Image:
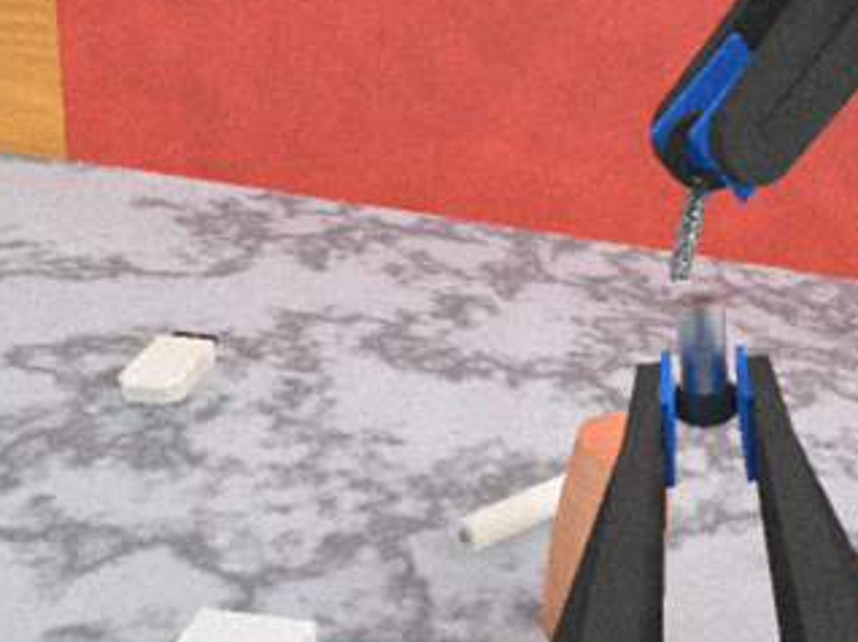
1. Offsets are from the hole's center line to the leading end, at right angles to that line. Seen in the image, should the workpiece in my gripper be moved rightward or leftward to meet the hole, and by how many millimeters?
Rightward, 3.8 mm

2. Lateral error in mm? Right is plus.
-3.8 mm

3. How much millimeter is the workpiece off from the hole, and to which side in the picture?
3.8 mm to the left

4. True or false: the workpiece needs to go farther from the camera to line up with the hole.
False

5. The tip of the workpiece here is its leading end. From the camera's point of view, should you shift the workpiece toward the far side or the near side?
The near side

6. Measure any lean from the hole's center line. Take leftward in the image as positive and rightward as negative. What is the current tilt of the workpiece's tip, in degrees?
14°

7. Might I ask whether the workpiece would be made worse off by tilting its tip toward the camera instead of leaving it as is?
No

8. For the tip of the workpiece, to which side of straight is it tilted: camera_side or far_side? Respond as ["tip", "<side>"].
["tip", "far_side"]

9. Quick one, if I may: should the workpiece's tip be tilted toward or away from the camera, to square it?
Toward
